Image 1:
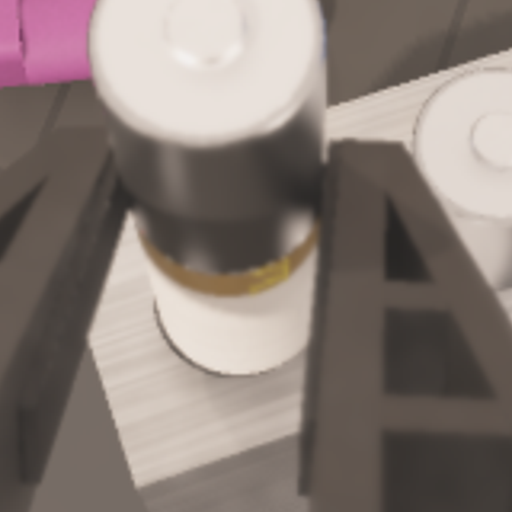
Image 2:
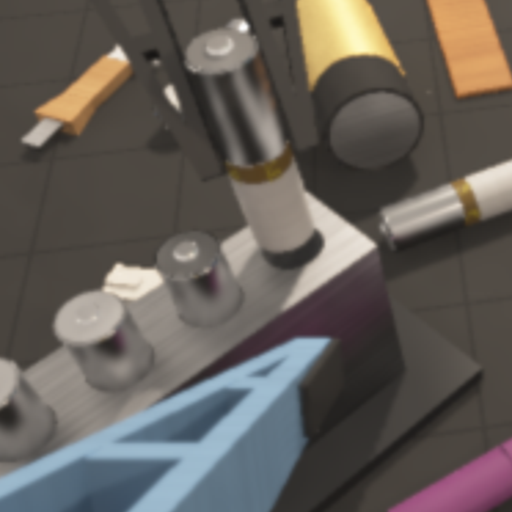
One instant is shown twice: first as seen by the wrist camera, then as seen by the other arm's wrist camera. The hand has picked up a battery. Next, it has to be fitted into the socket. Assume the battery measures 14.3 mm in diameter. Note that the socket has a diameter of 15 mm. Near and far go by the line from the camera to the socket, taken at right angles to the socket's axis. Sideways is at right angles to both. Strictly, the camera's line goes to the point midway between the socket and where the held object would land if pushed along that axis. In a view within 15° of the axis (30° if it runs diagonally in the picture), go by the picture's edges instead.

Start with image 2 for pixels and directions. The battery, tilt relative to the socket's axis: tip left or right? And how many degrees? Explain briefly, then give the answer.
Tip at (284, 230)
50 mm back along its center line: (219, 48)
If it were straight, that would be at (221, 48)
The difference has a component of 1.9 px left
At about 5.33 px/mm, that's 1.9 / 5.33 = 0.4 mm
Its upper end leans asin(0.4 / 50) = 0° that way
Answer: 0°
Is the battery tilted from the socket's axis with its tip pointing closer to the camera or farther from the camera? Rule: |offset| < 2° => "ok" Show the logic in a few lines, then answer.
If it were straight, the battery would be seen about 47° from end-on
It's seen about 47° from end-on
Its upper end leans 47 - 47 = 0°
Answer: ok
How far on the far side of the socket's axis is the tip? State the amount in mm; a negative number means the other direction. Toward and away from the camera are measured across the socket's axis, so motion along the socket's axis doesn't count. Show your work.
Image 2: tip at (284, 230), socket at (293, 246)
Image 1: tip at (241, 295), socket at (237, 296)
Let g be the gap along the axis, d the offset away from image 2's camera, and s the offset to the right in image 2
s ≈ -0.7 mm
In image 2 it looks 4.1 mm out along the axis: 0.72 g + 0.7 d = 4.1
In image 1 it looks 0.1 mm out along the axis: 0.31 g - 0.92 d + 0.24 s = 0.1
Solving: g = 4.5 mm, d = 1.2 mm
Answer: 1.2
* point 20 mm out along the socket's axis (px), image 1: (224, 217)
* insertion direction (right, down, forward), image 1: [-0.03, 0.36, 0.93]
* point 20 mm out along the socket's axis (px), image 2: (271, 183)
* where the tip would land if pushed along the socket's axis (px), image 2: (288, 243)
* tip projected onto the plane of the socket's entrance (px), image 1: (244, 310)
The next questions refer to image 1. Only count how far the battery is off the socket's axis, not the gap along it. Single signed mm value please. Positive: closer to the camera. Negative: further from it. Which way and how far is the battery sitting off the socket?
1.4
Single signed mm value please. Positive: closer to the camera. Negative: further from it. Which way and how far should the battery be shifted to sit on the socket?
-1.4
